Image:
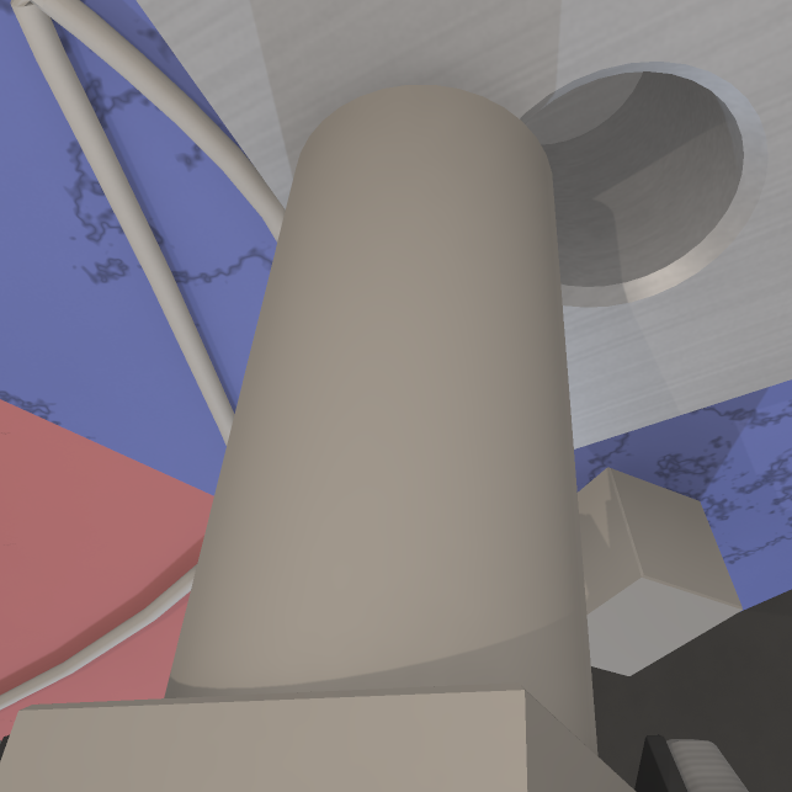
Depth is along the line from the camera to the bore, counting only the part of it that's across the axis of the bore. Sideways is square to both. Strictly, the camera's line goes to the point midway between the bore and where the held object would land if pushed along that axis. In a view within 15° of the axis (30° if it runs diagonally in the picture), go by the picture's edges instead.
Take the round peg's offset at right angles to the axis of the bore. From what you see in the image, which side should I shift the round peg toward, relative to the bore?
The right
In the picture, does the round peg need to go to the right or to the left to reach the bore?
It needs to go to the right.
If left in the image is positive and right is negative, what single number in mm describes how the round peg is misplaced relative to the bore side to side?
+22.0 mm
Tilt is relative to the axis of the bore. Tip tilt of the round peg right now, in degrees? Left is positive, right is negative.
-9°
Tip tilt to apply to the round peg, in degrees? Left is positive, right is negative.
+9°
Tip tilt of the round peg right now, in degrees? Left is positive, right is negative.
-9°
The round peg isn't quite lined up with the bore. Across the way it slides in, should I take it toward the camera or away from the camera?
away
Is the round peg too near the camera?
Yes
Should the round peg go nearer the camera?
No
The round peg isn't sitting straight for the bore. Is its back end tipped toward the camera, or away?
Away
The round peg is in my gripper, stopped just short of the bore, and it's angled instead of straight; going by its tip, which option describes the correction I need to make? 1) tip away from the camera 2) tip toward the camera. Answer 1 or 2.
1
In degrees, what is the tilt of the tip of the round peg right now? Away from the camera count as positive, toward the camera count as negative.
-5°
